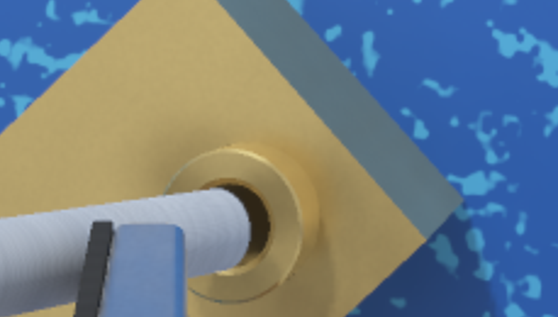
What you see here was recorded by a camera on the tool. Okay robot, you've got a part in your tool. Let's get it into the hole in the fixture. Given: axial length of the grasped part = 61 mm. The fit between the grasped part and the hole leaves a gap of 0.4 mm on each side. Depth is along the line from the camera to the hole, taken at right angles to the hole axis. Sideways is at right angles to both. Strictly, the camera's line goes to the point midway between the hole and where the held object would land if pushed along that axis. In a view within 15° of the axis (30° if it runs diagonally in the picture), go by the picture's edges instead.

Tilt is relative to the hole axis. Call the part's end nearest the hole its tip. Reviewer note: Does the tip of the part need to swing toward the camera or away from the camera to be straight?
The tip needs to swing 19° away from the camera.
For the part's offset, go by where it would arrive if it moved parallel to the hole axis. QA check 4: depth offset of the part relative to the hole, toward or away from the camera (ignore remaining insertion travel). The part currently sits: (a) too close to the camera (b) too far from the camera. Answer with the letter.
a
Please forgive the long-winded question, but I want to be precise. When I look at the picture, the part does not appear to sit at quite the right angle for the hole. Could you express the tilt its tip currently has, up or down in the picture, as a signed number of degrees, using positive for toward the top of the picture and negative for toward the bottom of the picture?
-10°
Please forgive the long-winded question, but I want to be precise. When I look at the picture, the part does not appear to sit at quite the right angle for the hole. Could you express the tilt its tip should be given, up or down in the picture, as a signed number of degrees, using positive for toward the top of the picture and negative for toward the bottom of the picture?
+10°
